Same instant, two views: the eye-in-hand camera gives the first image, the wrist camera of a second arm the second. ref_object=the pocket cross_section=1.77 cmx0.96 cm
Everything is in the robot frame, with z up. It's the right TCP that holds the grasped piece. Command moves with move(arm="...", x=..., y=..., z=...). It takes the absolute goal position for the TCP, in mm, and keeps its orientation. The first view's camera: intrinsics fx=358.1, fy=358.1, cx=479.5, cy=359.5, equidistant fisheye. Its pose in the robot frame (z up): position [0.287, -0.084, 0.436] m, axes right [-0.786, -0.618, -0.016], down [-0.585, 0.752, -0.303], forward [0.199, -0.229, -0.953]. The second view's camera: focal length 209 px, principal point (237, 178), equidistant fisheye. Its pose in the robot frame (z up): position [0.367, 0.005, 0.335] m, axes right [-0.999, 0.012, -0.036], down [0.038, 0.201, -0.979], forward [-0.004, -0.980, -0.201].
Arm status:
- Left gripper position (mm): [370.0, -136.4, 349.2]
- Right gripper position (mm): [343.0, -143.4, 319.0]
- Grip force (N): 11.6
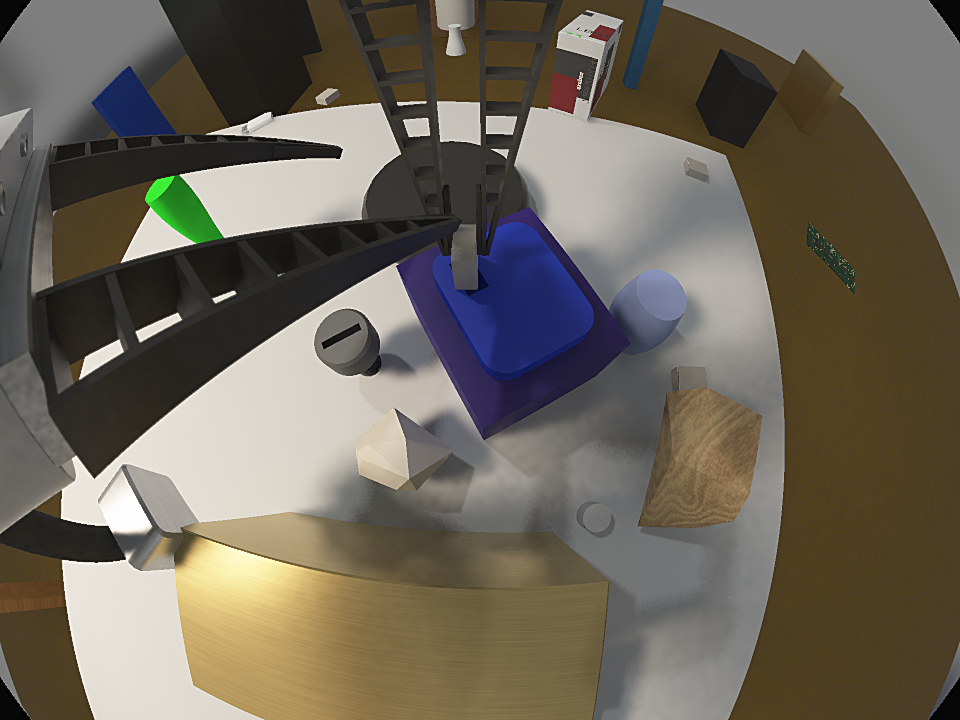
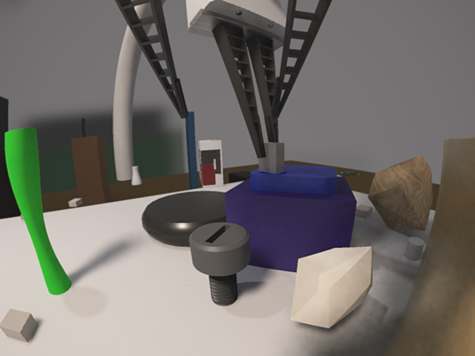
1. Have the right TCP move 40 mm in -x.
move(arm="right", x=303.0, y=-143.4, z=319.0)
